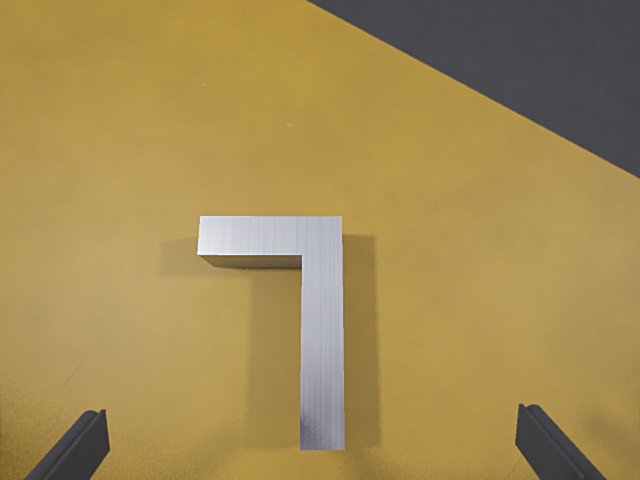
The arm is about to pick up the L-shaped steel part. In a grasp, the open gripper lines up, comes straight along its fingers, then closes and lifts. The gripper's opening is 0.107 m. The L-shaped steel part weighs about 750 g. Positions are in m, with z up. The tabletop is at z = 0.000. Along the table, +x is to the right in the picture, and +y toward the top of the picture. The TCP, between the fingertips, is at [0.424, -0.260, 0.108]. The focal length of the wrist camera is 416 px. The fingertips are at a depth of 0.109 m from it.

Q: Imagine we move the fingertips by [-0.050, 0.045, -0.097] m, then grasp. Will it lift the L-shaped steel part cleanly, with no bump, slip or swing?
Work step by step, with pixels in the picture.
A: Open fingertips: [111, 295] and [320, 293]
Their height above the table: 0.011 m
Way in: a finger hits the L-shaped steel part at [322, 324].
Answer: No.
